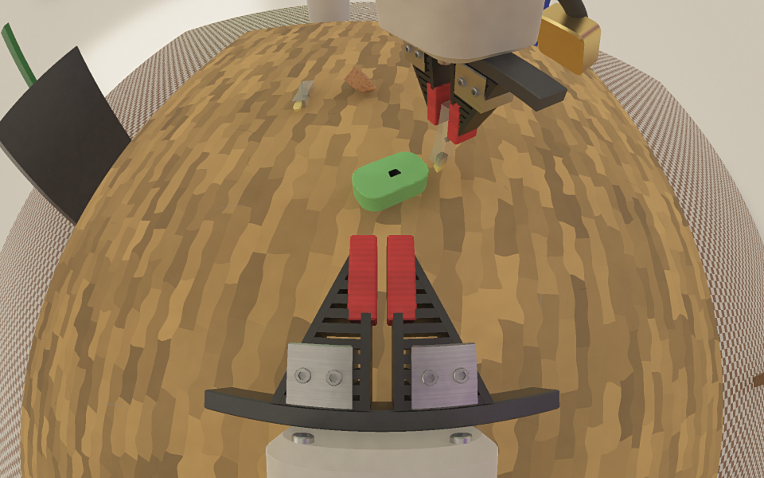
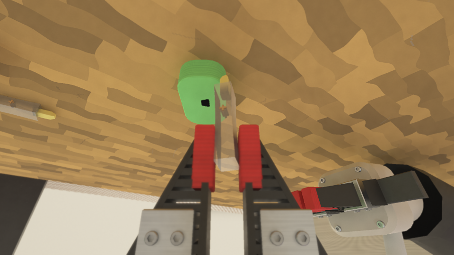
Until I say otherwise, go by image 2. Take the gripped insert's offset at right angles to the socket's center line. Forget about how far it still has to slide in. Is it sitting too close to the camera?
Yes
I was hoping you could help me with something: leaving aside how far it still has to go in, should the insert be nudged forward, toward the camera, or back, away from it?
back
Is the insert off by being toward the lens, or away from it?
Toward the lens, 25.2 mm.
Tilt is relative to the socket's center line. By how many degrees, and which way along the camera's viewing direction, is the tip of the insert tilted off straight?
2° away from the camera
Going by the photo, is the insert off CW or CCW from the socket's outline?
It's off 13° CCW.
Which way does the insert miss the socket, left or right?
right
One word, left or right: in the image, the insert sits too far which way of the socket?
right
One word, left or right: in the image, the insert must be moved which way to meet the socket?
left
